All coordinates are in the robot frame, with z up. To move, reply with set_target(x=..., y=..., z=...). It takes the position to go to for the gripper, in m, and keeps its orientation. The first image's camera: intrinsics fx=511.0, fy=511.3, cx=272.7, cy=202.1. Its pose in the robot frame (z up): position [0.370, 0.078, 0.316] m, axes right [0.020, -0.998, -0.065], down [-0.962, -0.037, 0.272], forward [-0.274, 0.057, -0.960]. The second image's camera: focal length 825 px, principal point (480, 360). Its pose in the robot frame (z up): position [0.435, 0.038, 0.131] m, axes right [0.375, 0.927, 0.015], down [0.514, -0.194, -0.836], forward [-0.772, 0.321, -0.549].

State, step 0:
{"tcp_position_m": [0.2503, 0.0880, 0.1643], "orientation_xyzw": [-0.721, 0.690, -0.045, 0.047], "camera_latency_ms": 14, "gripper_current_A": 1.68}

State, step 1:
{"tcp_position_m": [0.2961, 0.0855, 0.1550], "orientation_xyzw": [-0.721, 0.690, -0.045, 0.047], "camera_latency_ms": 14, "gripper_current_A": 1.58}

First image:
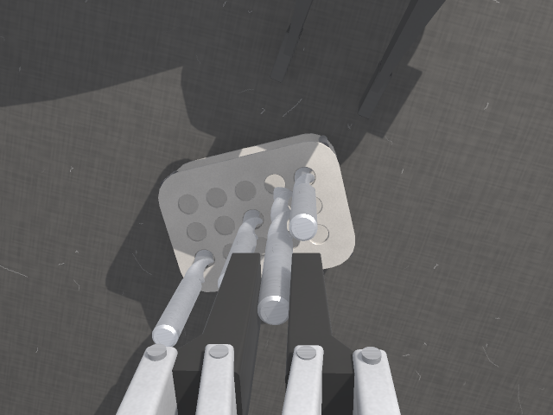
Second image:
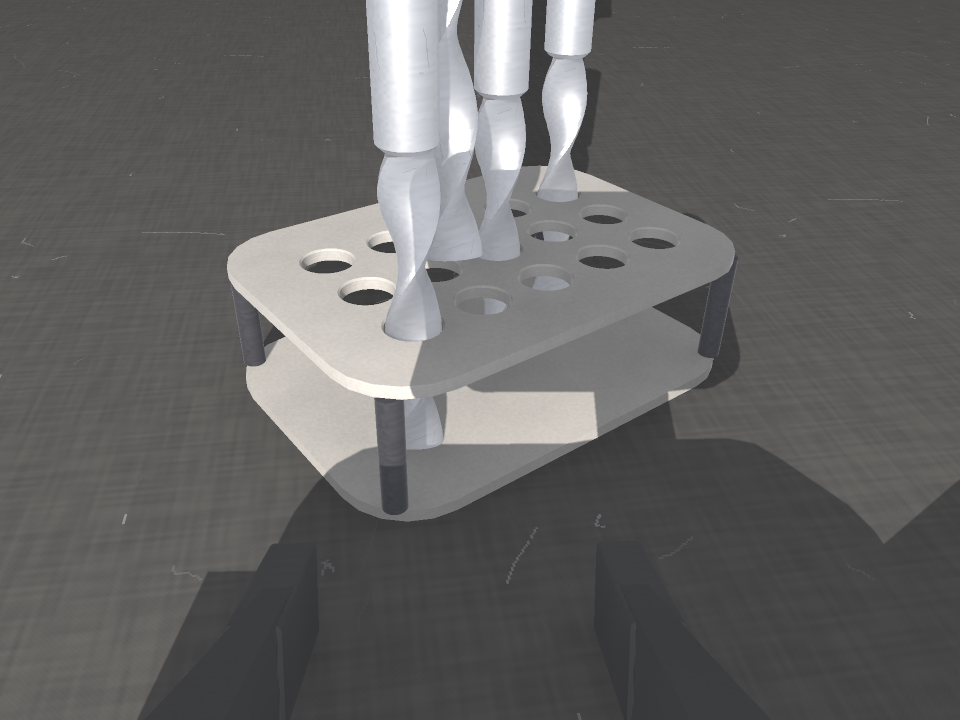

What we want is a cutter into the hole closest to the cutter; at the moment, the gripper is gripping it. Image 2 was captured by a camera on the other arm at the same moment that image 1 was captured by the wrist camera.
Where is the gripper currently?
[0.2961, 0.0855, 0.1550]

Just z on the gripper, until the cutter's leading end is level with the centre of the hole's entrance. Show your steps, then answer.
Now at [0.2961, 0.0855, 0.1550]
Move by [0.0000, 0.0000, -0.0096]
x: 0.2961 + 0.0000 = 0.2961
y: 0.0855 + 0.0000 = 0.0855
z: 0.1550 - 0.0096 = 0.1454
Final answer: set_target(x=0.2961, y=0.0855, z=0.1454)

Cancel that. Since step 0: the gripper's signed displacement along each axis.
[0.0458, -0.0025, -0.0093]

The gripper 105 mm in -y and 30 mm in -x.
set_target(x=0.2661, y=-0.0195, z=0.1550)
